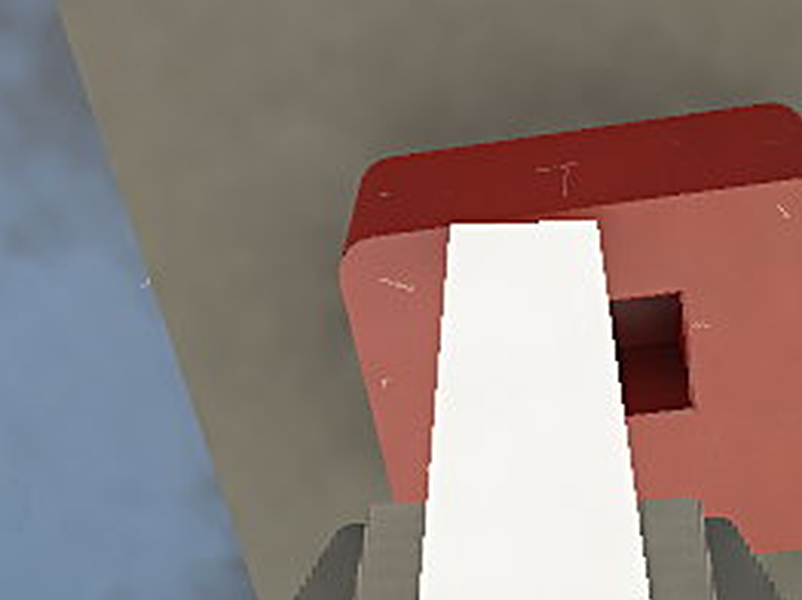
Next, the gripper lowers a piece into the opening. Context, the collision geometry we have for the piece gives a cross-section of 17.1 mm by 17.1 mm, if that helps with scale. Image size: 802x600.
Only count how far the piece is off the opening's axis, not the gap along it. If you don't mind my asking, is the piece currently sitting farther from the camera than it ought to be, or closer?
closer
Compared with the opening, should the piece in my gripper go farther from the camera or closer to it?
It should go farther from the camera.
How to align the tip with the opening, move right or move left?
right
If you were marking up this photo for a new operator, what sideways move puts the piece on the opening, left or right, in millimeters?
Right, 11.4 mm
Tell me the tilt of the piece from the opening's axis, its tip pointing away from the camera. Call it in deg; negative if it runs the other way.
+3
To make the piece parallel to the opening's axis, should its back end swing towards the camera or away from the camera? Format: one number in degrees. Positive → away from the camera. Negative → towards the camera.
+3
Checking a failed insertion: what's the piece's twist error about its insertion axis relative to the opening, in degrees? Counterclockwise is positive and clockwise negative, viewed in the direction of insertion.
-7°
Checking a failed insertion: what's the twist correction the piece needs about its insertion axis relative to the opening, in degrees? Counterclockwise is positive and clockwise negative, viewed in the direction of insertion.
7°
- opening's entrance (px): [619, 362]
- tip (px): [525, 289]
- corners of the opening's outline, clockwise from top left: [543, 312], [681, 294], [692, 410], [561, 426]
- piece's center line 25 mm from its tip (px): [528, 391]
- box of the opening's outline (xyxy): [543, 294, 692, 426]
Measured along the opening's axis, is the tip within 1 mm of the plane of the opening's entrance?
no
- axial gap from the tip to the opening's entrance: 8.8 mm
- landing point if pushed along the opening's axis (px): [525, 256]
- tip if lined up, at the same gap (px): [622, 398]
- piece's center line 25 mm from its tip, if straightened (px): [524, 400]
